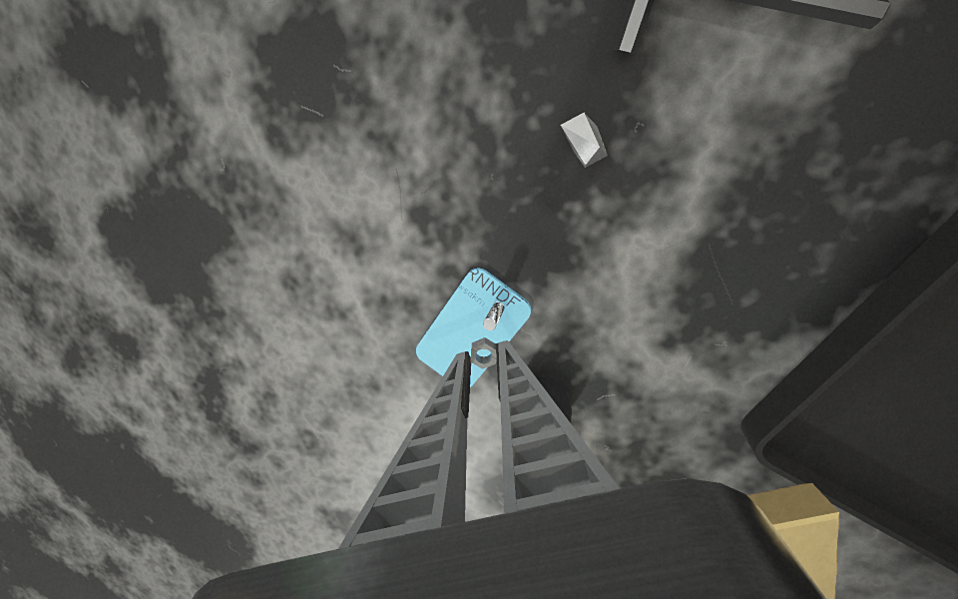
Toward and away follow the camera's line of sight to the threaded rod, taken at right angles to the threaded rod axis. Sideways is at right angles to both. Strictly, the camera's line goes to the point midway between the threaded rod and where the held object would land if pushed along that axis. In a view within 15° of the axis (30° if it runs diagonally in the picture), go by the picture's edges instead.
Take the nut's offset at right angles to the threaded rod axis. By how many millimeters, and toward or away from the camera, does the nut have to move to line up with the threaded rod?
1 mm toward the camera.
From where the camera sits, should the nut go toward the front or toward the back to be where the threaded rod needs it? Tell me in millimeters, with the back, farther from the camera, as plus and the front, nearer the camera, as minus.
-1 mm
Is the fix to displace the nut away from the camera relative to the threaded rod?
No
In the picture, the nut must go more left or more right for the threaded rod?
More left
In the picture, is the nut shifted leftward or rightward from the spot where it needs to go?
It's shifted rightward.
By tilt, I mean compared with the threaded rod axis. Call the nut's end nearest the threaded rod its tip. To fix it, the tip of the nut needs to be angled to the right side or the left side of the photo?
It needs to be angled to the right side.
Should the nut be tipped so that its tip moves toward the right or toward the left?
Its tip should move toward the right.
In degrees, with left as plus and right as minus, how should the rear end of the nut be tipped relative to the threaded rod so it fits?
+13°
